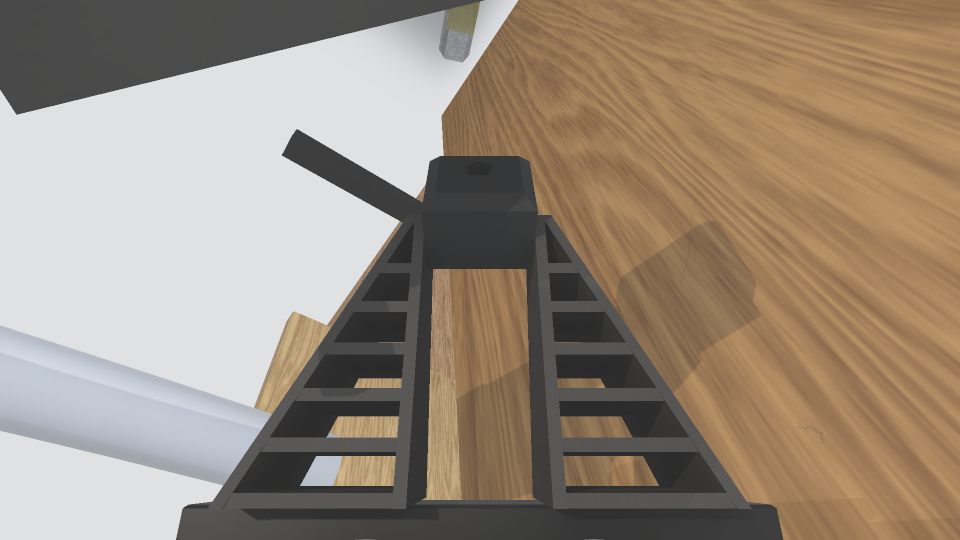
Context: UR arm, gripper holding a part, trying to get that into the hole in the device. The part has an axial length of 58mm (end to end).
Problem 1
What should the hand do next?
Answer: Swing the part's back end 13° left and 7° farther from the camera, pivoting on its leading end. Shift the part 0.0041 m right. Then push it straight in.

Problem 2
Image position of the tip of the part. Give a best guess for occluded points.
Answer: (453, 55)

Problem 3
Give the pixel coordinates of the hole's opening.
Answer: (478, 168)

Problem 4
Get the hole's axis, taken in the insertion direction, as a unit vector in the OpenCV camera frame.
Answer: [0.00, 0.76, 0.65]

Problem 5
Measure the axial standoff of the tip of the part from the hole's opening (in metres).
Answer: 0.0209 m

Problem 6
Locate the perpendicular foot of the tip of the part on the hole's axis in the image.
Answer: (478, 55)

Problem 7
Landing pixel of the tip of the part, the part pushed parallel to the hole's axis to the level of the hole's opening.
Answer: (457, 168)
